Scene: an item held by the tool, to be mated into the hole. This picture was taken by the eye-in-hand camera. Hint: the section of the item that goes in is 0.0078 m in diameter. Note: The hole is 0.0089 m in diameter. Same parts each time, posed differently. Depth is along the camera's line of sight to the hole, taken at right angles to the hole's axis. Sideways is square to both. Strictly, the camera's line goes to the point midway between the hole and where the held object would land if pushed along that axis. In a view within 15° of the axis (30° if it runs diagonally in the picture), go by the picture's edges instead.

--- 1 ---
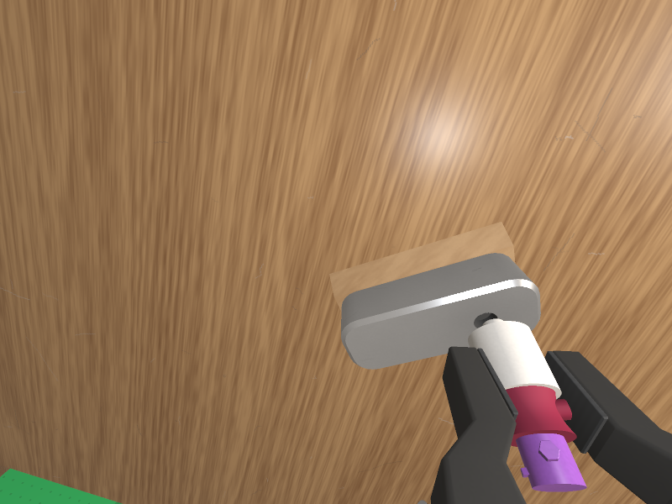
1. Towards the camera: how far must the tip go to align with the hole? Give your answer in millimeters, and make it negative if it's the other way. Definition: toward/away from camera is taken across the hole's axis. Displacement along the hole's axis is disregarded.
-3
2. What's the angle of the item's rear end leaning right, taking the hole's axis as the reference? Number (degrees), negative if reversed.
-8.5

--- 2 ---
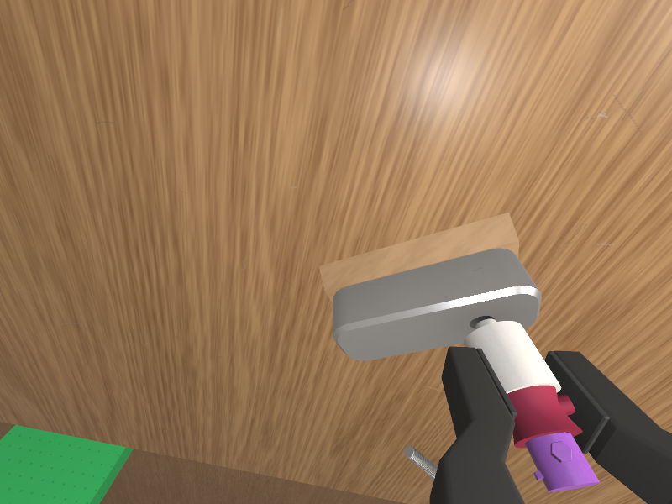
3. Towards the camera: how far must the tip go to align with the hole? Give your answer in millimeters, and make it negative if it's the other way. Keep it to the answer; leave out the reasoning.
-2
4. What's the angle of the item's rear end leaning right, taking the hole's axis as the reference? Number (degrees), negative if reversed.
4.4

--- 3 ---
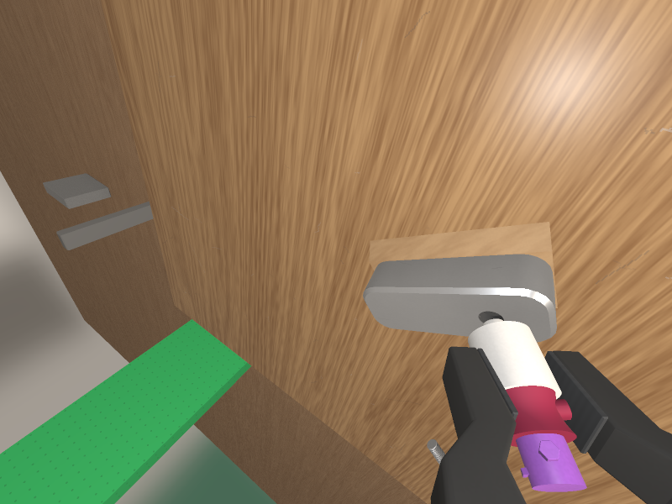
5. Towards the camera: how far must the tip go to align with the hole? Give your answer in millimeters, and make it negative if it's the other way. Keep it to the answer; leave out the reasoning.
-7
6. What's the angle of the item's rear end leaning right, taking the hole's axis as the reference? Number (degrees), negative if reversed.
22.6

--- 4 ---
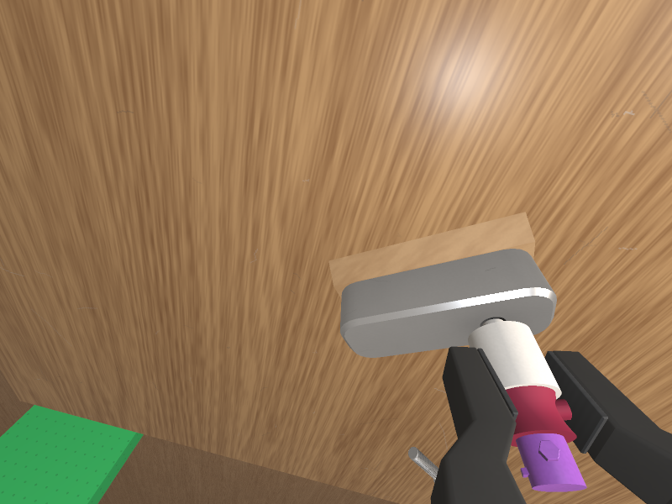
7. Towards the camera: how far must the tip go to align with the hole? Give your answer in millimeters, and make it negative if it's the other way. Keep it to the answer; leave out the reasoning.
0
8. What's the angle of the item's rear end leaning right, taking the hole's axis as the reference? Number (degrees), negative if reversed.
0.0

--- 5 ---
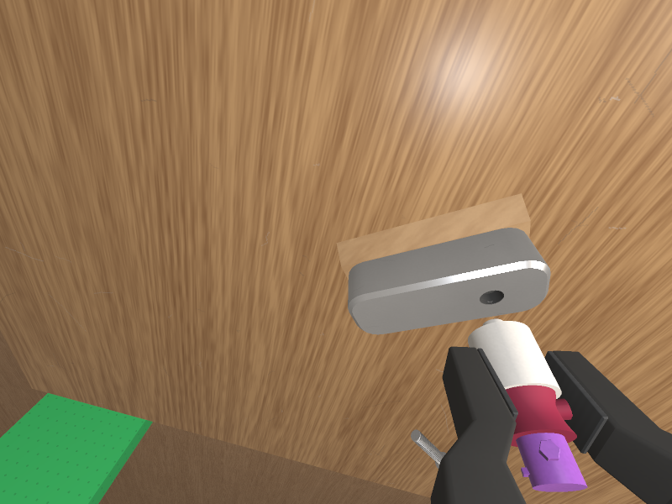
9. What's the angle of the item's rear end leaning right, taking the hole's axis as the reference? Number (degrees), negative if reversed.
0.0

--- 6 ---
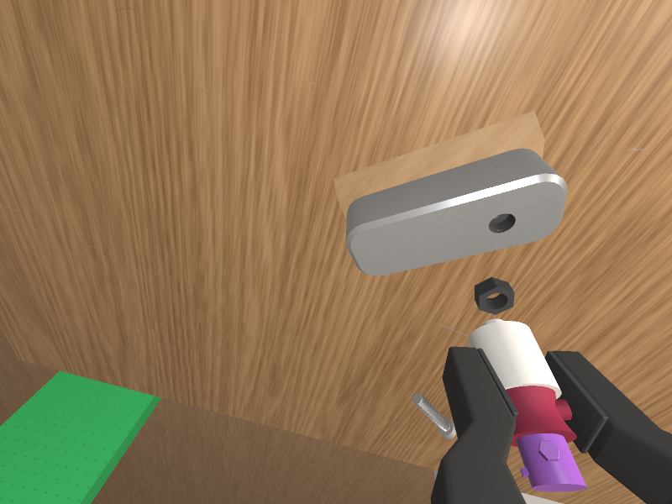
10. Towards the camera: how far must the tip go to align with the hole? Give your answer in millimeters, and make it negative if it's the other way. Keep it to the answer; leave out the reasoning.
22
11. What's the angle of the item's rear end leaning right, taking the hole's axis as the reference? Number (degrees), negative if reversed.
-0.2

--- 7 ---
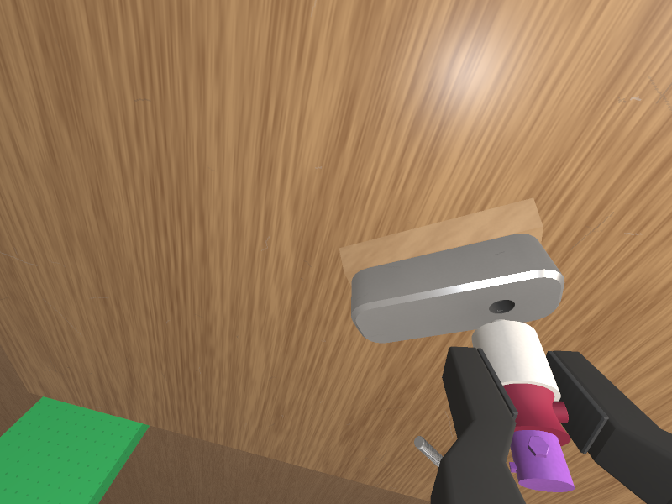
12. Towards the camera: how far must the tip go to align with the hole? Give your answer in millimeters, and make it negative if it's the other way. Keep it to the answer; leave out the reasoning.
1
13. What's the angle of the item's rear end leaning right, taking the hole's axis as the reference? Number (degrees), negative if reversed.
-5.2
